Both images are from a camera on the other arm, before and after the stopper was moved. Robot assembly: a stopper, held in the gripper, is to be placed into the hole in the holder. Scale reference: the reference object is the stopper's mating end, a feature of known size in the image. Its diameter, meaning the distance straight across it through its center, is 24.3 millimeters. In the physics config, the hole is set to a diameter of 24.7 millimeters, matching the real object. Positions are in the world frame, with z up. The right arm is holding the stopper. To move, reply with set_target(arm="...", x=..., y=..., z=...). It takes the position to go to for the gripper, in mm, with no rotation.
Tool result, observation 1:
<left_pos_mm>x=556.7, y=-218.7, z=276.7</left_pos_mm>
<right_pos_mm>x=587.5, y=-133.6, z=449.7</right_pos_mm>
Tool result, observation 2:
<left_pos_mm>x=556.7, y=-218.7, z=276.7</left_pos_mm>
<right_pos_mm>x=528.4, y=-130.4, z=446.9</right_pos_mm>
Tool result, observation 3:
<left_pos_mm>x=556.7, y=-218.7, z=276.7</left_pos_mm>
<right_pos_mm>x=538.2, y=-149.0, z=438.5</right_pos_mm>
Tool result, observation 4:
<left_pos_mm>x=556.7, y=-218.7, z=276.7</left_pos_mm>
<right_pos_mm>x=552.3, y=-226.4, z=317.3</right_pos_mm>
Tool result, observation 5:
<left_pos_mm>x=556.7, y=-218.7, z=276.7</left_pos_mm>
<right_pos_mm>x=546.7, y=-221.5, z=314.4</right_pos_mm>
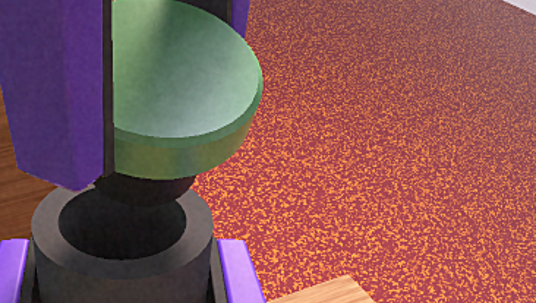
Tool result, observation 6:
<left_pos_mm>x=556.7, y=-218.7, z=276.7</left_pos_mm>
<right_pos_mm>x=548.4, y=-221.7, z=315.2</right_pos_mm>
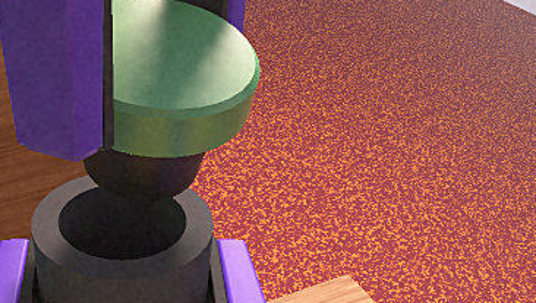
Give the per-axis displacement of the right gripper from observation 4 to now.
x=-3.9, y=4.7, z=-2.1
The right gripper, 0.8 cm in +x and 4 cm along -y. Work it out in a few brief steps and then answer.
Now at x=548.4, y=-221.7, z=315.2
Move by x=8.0, y=-40.0, z=0.0
x: 548.4 + 8.0 = 556.4
y: -221.7 - 40.0 = -261.7
z: 315.2 + 0.0 = 315.2
=> set_target(arm="right", x=556.4, y=-261.7, z=315.2)
